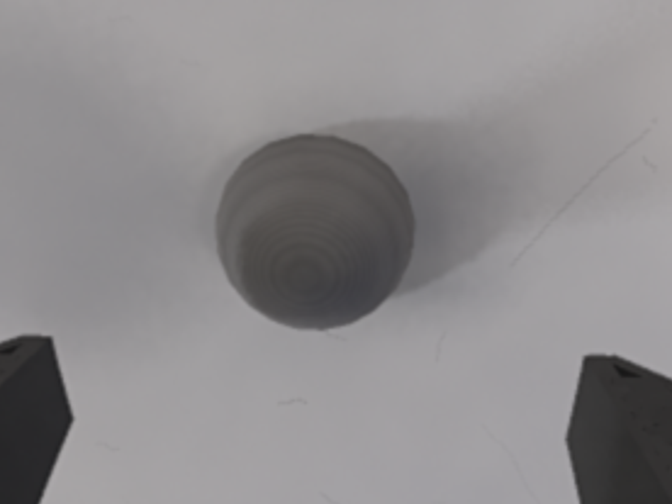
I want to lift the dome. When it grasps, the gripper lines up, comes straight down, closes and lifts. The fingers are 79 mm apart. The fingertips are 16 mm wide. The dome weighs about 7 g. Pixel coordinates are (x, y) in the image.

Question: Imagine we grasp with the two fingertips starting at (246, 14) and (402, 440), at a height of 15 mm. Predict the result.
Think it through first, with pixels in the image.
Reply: Way in: clear.
The fingers overlap it by 3 mm from their tips.
They meet a corner or a slope.
That's too steep for friction to hold.
Answer: It slips out of the fingers as they lift.
